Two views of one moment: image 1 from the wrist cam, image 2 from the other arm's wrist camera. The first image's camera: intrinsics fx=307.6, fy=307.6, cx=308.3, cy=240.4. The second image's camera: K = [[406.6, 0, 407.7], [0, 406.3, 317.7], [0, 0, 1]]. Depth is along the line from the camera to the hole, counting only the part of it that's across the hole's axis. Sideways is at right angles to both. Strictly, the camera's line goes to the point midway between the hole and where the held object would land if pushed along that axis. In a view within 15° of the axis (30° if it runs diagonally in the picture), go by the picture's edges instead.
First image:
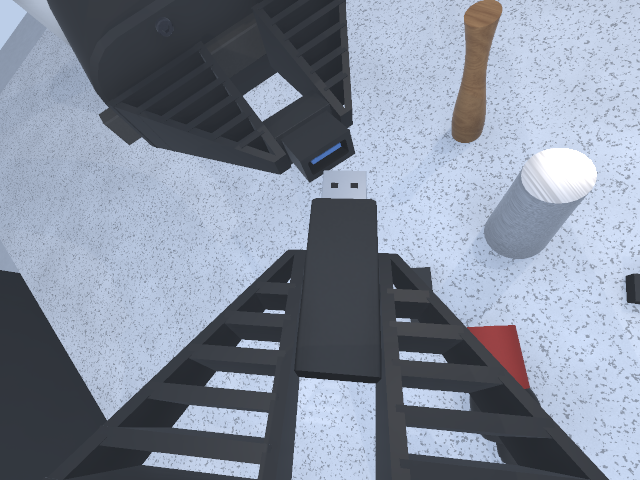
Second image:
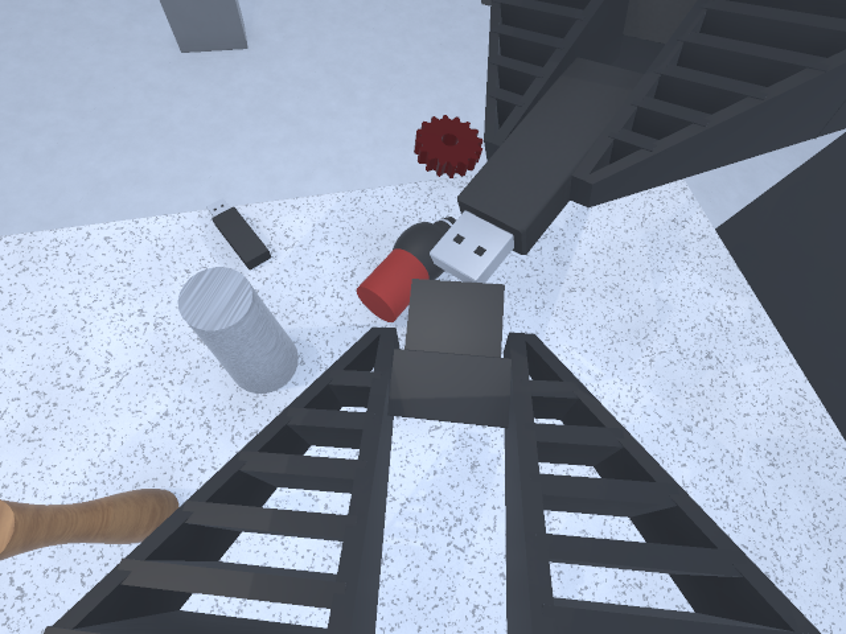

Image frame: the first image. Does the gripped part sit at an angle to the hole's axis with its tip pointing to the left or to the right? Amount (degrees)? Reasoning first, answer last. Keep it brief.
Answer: Tip at [344, 175]
50 mm back along its center line: [337, 358]
If it were straight, that would be at [482, 317]
The difference has a component of 130.8 px to the left
At about 4.99 px/mm, that's 130.8 / 4.99 = 26.2 mm
Its back end leans asin(26.2 / 50) = 32° that way, so its tip points to the right
Answer: 32° right
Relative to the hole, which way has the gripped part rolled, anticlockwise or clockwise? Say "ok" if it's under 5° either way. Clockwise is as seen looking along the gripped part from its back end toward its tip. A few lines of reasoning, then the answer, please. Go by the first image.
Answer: Across its tip, its midline runs from [323, 175] to [365, 175]
Matched to the hole, that would run from [324, 178] to [365, 172]
So it's rolled about 14° clockwise
Answer: Clockwise
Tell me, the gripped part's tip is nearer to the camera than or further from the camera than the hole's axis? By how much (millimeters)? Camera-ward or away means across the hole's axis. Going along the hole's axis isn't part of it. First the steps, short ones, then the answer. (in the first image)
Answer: The first image: tip at [344, 175], hole at [328, 157]
The second image: tip at [453, 272], hole at [457, 289]
Let g be the gap along the axis, d the offset away from the first image's camera, and s the offset to the right in the first image
s ≈ -0.4 mm
In the first image it looks 6.8 mm out along the axis: 0.7 g + 0.72 d = 6.8
In the second image it looks 3.3 mm out along the axis: 0.95 g - 0.29 d + 0.09 s = 3.3
Solving: g = 4.9 mm, d = 4.7 mm
Answer: 4.7 mm further
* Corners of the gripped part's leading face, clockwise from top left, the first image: [323, 169], [366, 170], [365, 181], [324, 180]
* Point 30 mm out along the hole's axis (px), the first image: [394, 224]
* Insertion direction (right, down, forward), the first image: [-0.45, -0.66, 0.60]
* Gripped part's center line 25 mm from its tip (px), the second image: [528, 181]
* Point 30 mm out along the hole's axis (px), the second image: [468, 148]
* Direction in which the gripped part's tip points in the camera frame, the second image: [-0.63, 0.76, -0.12]
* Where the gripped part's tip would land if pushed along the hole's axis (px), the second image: [451, 295]
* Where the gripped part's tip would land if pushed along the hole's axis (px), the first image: [336, 166]
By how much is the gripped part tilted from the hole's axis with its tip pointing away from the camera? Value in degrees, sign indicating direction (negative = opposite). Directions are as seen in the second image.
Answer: 1
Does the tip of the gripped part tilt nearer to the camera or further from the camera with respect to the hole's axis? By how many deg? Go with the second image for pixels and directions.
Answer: 1° further
